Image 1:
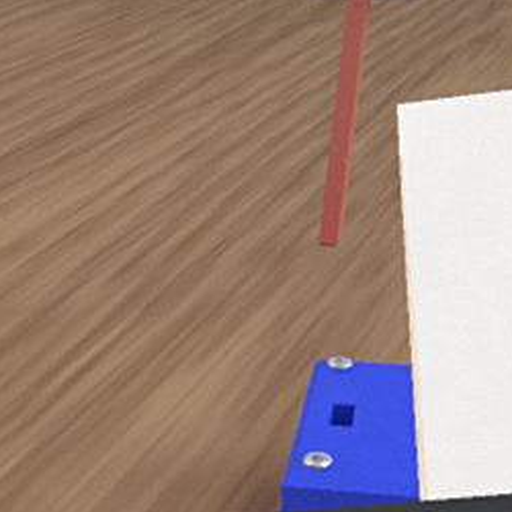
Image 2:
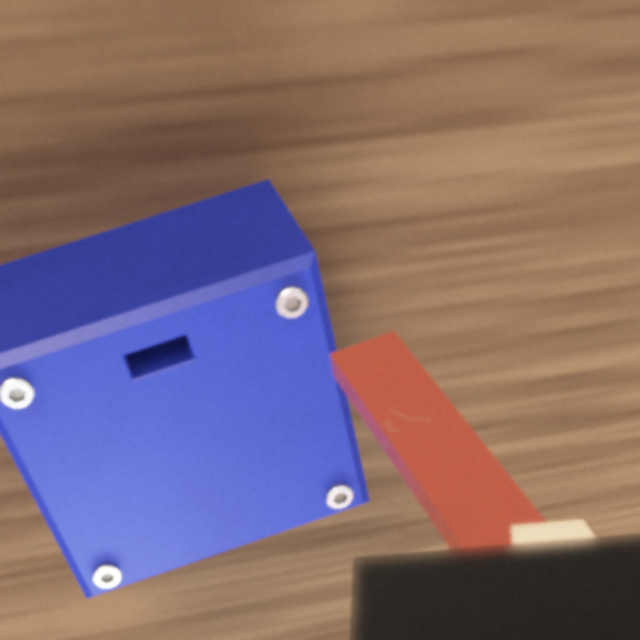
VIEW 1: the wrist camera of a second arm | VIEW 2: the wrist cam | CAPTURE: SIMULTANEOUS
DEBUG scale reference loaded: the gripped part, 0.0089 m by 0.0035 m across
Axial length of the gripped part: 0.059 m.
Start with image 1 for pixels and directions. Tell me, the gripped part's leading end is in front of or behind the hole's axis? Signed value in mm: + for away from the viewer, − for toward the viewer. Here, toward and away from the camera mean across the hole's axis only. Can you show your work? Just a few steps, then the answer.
Image 1: tip at [329, 240], hole at [342, 414]
Image 2: tip at [362, 351], hole at [159, 357]
Let g be the gap along the axis, d the offset away from image 1's camera, and s the offset to the right in image 1
s ≈ -4.1 mm
In image 1 it looks 33.5 mm out along the axis: 0.9 g + 0.43 d = 33.5
In image 2 it looks 25.1 mm across the axis (right is positive): 0.99 d + 0.12 s = 25.1
Solving: g = 24.9 mm, d = 25.9 mm
Answer: 25.9
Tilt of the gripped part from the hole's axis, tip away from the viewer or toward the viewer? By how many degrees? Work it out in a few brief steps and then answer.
If it were straight, the gripped part would be seen about 72° from end-on
It's seen about 75° from end-on
Its back end leans 75 - 72 = 3° away from the viewer, so its tip points toward the viewer
Answer: 3° toward
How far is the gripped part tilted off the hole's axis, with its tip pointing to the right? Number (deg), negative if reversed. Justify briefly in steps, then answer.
Tip at [329, 240]
30 mm back along its center line: [349, 81]
If it were straight, that would be at [337, 83]
The difference has a component of 11.5 px to the right
At about 5.47 px/mm, that's 11.5 / 5.47 = 2.1 mm
Its back end leans asin(2.1 / 30) = 4° that way, so its tip points to the left
Answer: -4
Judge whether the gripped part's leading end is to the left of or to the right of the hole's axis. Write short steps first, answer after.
Tip at [329, 240], hole at [342, 414]
Gap along the axis ≈ 24.9 mm
Pushed straight in, it lands at [324, 358]
Its miss has a component of 20.9 px to the left
Scale that way ≈ 5.15 px/mm
Offset = 20.9 / 5.15 = 4.1 mm
Answer: left
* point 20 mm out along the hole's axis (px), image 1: [347, 313]
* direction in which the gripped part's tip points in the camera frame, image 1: [-0.06, 0.89, 0.45]
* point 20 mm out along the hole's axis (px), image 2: [182, 429]
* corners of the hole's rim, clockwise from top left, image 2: [124, 356], [186, 335], [194, 359], [133, 379]
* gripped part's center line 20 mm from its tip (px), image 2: [427, 440]
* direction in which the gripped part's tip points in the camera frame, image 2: [-0.34, -0.65, 0.68]
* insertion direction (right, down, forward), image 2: [-0.26, -0.63, 0.73]
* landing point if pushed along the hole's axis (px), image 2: [311, 270]
